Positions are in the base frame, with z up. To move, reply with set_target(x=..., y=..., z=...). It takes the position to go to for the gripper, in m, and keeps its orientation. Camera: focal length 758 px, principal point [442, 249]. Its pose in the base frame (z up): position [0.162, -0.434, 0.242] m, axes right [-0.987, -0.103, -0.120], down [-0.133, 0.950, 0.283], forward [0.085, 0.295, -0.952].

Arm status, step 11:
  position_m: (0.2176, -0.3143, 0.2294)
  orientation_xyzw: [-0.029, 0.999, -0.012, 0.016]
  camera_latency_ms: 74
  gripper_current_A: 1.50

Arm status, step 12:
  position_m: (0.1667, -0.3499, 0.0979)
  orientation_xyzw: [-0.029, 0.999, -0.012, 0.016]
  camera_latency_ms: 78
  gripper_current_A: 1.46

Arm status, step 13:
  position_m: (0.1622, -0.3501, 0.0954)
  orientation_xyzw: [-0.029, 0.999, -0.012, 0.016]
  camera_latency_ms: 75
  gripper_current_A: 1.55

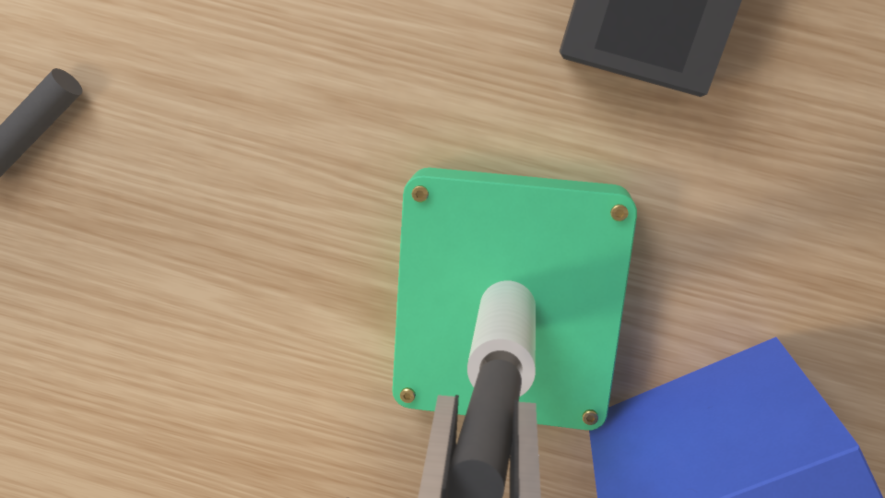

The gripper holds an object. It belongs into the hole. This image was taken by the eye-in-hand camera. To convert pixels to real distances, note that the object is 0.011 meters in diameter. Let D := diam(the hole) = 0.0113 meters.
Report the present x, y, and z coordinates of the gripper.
(0.1622, -0.3501, 0.0954)
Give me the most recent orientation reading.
[-0.029, 0.999, -0.012, 0.016]
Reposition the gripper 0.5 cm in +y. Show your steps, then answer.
Now at (0.1622, -0.3501, 0.0954)
Move by (0.0000, 0.0050, 0.0000)
x: 0.1622 + 0.0000 = 0.1622
y: -0.3501 + 0.0050 = -0.3451
z: 0.0954 + 0.0000 = 0.0954
Answer: set_target(x=0.1622, y=-0.3451, z=0.0954)
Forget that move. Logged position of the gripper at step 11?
(0.2176, -0.3143, 0.2294)
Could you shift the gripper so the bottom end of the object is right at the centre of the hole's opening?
set_target(x=0.1620, y=-0.3477, z=0.0848)
